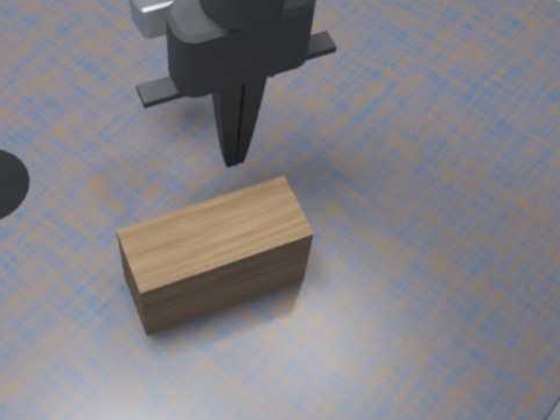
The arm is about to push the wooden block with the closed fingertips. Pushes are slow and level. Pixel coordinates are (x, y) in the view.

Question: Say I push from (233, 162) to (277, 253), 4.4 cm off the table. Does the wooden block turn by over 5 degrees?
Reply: Yes.
